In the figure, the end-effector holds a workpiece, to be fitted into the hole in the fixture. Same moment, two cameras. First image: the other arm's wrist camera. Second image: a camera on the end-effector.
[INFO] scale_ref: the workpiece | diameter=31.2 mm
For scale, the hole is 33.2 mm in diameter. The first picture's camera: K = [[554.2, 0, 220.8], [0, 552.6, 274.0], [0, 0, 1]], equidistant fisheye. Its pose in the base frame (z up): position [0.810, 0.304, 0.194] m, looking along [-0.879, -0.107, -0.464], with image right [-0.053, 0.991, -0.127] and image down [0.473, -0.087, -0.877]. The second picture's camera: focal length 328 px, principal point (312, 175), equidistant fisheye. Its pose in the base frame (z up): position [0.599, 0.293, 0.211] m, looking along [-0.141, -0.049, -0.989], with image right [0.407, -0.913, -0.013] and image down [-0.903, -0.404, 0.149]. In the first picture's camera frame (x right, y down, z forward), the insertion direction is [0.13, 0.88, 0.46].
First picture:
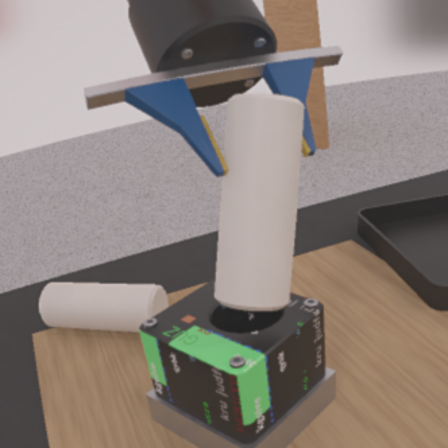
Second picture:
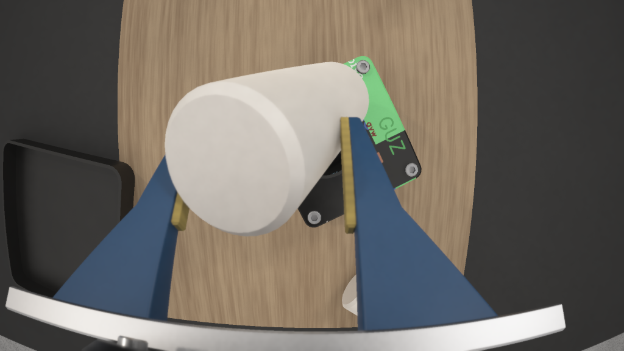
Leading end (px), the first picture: (251, 303)
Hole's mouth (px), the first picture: (246, 311)
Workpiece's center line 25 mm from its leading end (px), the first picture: (256, 244)
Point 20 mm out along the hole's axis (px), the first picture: (241, 273)
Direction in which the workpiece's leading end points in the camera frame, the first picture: [-0.07, 0.98, 0.17]
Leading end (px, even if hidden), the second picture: (332, 98)
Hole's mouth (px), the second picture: (322, 140)
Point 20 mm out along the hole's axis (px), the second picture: (323, 142)
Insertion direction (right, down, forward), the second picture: [0.01, -0.15, 0.99]
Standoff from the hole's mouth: 15.2 mm
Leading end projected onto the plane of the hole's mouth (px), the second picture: (330, 101)
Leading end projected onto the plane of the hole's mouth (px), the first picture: (254, 332)
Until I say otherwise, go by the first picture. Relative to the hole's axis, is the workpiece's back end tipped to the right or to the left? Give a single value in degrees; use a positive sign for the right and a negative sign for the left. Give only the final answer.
11.1
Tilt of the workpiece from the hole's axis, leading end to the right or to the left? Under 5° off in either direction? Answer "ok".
Left
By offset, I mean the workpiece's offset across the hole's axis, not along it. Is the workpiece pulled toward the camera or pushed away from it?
pulled
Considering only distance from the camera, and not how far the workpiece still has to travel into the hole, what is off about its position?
It is too close to the camera
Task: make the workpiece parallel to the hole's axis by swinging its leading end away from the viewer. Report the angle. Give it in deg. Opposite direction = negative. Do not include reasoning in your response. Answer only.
18.2
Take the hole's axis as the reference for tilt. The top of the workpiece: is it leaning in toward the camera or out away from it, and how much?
Out away from the camera, 18.2 degrees
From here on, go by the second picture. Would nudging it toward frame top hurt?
Yes
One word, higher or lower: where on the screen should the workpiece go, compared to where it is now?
lower
